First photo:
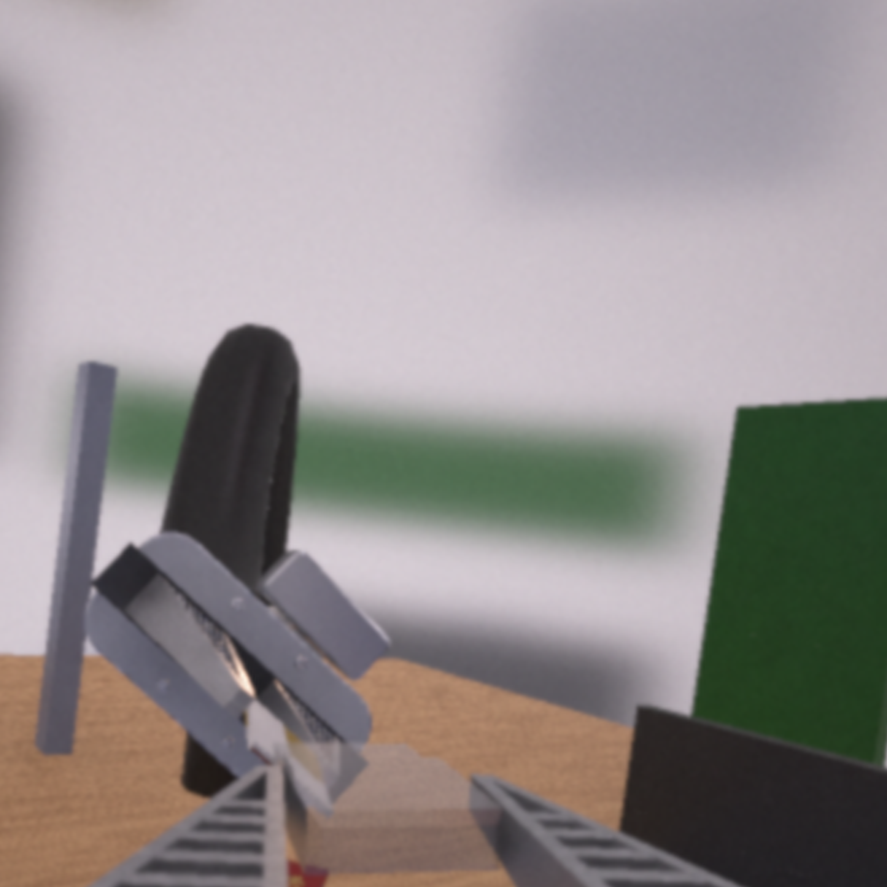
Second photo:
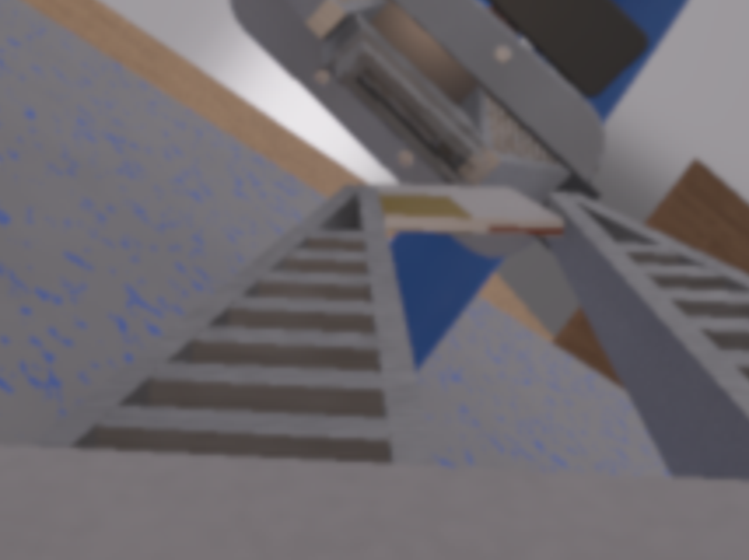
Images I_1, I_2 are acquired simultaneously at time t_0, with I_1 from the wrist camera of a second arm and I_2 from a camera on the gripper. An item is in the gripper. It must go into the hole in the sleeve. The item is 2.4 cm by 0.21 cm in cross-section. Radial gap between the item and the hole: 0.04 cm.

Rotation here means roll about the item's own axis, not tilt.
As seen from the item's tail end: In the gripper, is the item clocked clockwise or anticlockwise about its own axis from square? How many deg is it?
0°
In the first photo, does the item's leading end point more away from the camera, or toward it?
toward
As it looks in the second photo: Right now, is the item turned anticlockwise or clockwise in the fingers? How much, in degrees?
0°
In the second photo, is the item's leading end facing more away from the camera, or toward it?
away
